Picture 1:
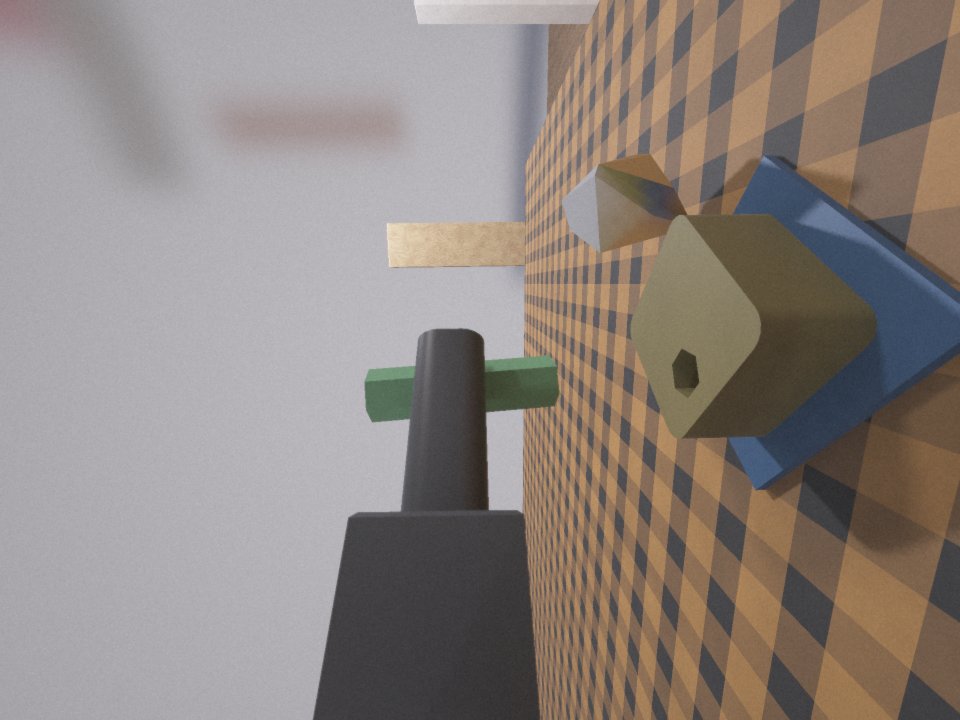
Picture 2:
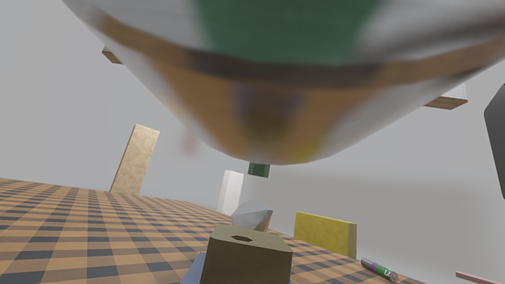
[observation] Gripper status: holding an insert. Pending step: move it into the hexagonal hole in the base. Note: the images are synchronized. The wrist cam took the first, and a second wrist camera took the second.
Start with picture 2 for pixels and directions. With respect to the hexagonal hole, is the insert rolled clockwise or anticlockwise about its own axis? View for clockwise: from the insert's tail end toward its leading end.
Clockwise
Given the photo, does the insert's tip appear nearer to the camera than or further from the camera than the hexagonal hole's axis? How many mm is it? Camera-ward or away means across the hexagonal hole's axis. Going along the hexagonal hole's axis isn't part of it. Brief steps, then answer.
Picture 2: leading end at [257, 176], hexagonal hole at [241, 238]
Picture 1: leading end at [552, 380], hexagonal hole at [684, 373]
Let g be the gap along the axis, d the offset away from picture 2's camera, and s the offset to the right in picture 2
s ≈ 3.6 mm
In picture 2 it looks 41.6 mm out along the axis: 0.98 g + 0.2 d = 41.6
In picture 1 it looks 1.5 mm across the axis (down is positive): -0.83 d - 0.56 s = 1.5
Solving: g = 43.3 mm, d = -4.2 mm
Final answer: Nearer, 4.2 mm
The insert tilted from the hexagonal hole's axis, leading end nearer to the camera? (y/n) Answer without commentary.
No
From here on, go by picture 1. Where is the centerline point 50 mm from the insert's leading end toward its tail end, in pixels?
[383, 394]
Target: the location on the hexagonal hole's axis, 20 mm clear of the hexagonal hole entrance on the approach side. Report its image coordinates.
[622, 374]
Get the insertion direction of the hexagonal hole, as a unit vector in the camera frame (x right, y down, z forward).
[1.00, -0.02, 0.02]
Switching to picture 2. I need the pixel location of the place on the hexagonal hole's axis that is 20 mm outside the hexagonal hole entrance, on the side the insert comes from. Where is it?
[247, 208]
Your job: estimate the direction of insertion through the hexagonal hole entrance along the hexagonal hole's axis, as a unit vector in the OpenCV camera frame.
[-0.18, 0.94, -0.28]
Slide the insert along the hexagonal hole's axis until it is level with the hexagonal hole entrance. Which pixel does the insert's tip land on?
[246, 240]
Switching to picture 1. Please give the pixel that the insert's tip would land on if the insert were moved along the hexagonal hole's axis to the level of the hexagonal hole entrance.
[694, 377]
